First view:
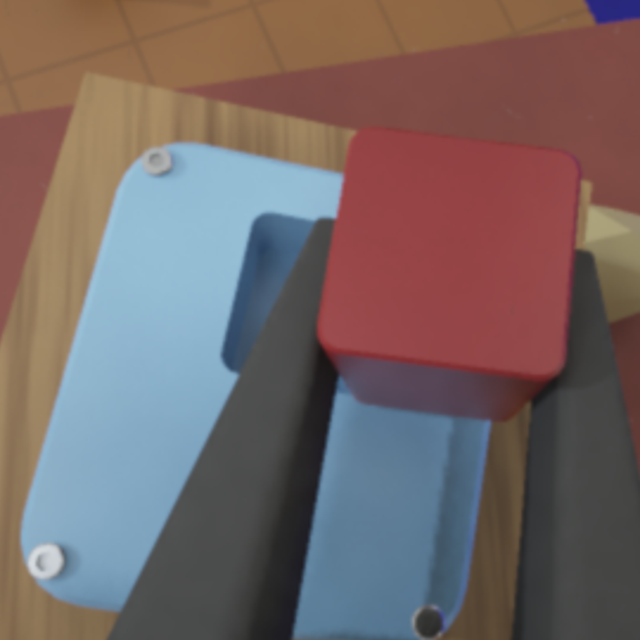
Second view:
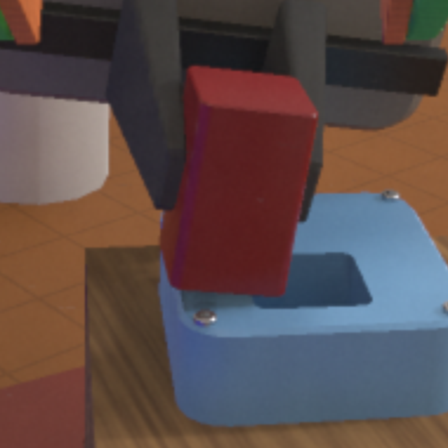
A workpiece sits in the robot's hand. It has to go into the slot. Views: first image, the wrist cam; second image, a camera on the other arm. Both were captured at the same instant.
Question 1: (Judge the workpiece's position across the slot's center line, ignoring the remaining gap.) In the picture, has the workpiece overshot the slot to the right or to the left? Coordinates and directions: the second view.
It has overshot to the left.
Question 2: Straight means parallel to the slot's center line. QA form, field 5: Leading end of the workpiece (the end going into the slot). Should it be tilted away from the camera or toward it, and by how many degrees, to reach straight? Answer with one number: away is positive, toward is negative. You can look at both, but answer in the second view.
2°
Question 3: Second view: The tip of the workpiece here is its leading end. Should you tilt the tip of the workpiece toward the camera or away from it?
away
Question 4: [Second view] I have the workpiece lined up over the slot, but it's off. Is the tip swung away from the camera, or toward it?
Toward the camera.
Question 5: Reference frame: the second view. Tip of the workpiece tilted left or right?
Left
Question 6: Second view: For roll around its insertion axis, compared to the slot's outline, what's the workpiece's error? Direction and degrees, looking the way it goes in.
Counterclockwise 2°
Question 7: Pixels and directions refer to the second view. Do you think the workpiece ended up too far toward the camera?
Yes
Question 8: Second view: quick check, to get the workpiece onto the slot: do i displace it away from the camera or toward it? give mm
away from the camera, 1.9 mm
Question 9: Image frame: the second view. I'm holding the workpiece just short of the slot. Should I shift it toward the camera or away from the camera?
I should shift it away from the camera.
